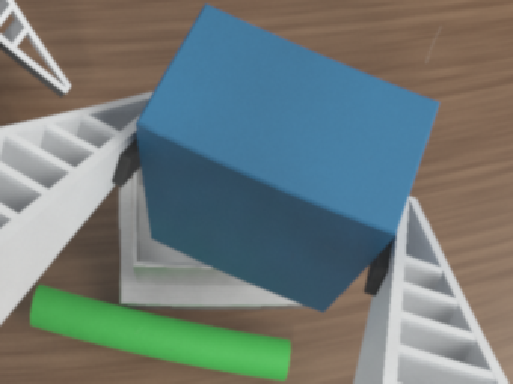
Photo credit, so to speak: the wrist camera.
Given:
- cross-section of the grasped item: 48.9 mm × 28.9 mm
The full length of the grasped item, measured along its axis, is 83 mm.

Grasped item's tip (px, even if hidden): [256, 232]
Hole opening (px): [217, 215]
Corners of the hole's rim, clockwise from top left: [136, 166], [294, 170], [302, 262], [137, 261]
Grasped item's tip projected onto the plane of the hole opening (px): [243, 257]
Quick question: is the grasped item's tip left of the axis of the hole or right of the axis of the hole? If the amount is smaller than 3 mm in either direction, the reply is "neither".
Right
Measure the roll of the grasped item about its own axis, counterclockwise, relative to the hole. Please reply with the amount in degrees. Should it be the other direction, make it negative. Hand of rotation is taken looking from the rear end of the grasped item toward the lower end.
-26
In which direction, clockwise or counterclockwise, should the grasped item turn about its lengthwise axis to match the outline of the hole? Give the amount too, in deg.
26° counterclockwise
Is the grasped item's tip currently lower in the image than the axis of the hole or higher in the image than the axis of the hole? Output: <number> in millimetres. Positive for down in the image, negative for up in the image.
13
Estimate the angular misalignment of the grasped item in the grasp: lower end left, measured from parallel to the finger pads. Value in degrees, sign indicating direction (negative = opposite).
0
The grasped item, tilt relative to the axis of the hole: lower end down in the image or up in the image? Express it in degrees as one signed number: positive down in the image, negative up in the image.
3
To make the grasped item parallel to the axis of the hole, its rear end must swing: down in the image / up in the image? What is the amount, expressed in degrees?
3° down
